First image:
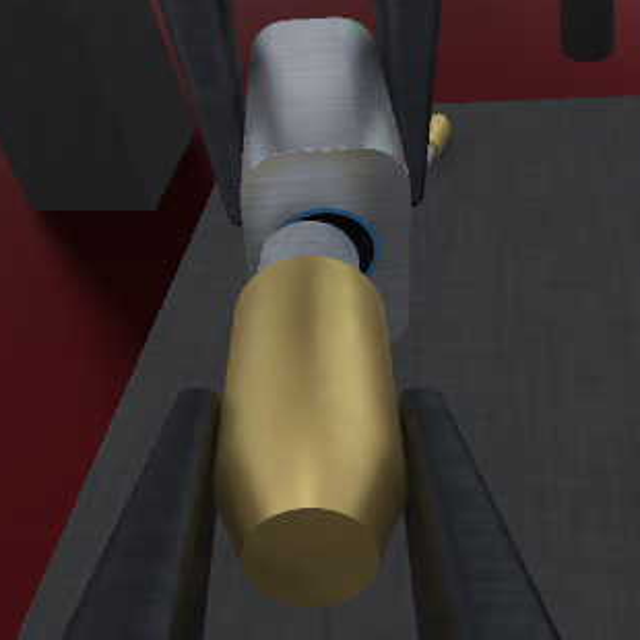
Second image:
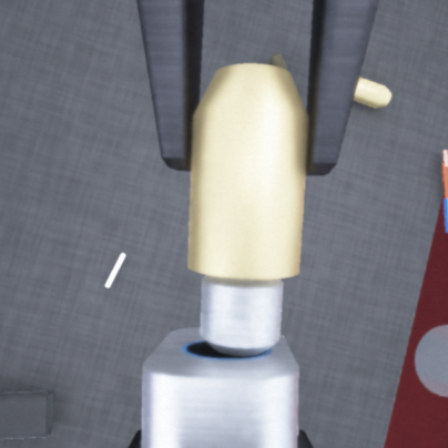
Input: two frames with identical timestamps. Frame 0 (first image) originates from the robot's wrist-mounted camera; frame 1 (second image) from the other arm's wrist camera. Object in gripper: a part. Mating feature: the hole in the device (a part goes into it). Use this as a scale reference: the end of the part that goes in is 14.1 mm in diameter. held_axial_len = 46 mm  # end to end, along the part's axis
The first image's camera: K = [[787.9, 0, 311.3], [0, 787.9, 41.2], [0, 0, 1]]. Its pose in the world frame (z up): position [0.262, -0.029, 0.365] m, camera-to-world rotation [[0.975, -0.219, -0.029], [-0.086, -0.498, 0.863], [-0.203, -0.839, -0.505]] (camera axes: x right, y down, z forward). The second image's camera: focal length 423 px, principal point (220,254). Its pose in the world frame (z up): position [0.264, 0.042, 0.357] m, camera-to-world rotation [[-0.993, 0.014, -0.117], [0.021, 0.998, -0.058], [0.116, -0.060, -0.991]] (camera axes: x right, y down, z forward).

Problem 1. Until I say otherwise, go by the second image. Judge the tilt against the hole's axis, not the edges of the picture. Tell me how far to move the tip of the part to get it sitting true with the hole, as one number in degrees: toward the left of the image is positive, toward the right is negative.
-2°
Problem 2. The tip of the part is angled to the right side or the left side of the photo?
It is angled to the left side.
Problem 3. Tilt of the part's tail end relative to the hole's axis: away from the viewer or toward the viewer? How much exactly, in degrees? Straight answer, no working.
Toward, 7 degrees
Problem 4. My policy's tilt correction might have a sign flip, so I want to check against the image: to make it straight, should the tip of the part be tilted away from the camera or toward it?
The tip should be tilted toward the camera.
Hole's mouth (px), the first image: (324,252)
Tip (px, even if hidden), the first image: (309,254)
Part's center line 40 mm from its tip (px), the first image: (310,498)
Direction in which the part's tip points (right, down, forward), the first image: [-0.01, -0.34, 0.94]
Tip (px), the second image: (239,345)
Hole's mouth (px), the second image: (226,348)
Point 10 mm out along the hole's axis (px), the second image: (227,293)
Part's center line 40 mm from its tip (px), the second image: (250,114)
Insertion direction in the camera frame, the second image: [-0.02, 1.00, 0.01]
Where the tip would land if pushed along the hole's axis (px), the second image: (239,349)
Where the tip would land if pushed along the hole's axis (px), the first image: (309,251)
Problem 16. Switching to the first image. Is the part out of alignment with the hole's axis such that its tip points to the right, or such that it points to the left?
Right
